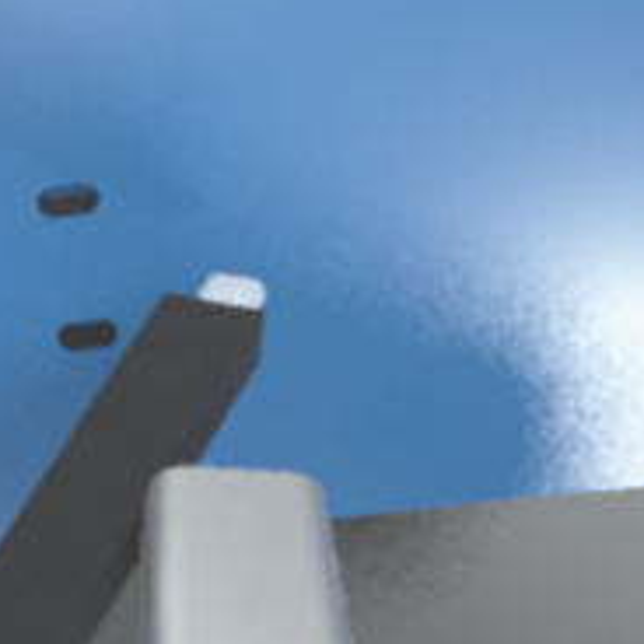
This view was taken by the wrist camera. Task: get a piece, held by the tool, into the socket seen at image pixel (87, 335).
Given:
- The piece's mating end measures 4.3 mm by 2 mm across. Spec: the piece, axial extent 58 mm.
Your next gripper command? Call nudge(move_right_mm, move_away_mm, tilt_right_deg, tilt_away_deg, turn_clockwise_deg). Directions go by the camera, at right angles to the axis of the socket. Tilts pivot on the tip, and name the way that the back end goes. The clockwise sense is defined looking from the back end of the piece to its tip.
nudge(-11.5, 6.1, 18, -1, -12)
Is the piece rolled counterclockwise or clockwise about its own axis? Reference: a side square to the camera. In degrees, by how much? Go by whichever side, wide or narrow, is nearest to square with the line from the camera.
23.5° counterclockwise
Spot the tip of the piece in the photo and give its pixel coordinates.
(235, 289)
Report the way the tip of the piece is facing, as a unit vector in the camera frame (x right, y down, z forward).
[0.37, -0.44, 0.82]
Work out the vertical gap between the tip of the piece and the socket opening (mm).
8.5
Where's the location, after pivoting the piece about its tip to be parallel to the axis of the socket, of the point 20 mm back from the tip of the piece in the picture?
(260, 404)
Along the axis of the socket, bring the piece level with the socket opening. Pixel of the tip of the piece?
(227, 251)
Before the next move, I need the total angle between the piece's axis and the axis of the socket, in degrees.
17.9
